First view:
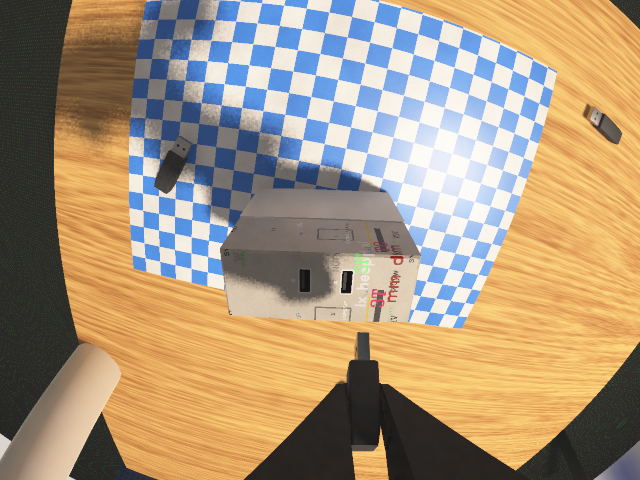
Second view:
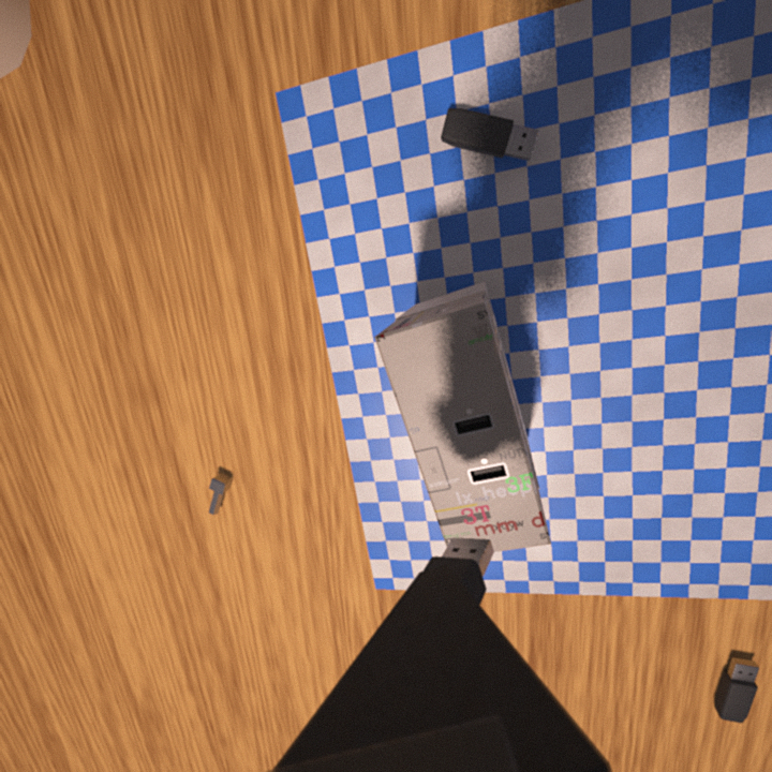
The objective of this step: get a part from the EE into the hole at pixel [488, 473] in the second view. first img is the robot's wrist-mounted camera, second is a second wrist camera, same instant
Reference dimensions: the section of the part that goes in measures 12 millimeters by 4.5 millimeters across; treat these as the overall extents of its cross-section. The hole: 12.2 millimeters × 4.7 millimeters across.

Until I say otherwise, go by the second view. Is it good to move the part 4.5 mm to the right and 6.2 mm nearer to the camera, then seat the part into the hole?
Not yet. Swing the part's rear end 17.3° to the right and 3.7° nearer to the camera, pivoting on its tip. Then make that move, and push it straight in.
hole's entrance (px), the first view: (346, 282)
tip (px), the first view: (361, 339)
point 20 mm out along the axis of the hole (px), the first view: (348, 309)
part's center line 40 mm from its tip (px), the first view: (362, 441)
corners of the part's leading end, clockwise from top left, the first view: (357, 331), (369, 331), (365, 347), (354, 346)
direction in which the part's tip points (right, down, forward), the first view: [0.05, -0.69, 0.72]
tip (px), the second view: (473, 544)
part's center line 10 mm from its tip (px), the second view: (461, 567)
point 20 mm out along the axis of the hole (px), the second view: (488, 504)
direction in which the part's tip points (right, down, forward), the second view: [0.49, -0.34, 0.80]
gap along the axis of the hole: 31.6 mm
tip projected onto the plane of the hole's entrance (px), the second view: (475, 488)
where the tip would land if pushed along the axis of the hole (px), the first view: (356, 293)
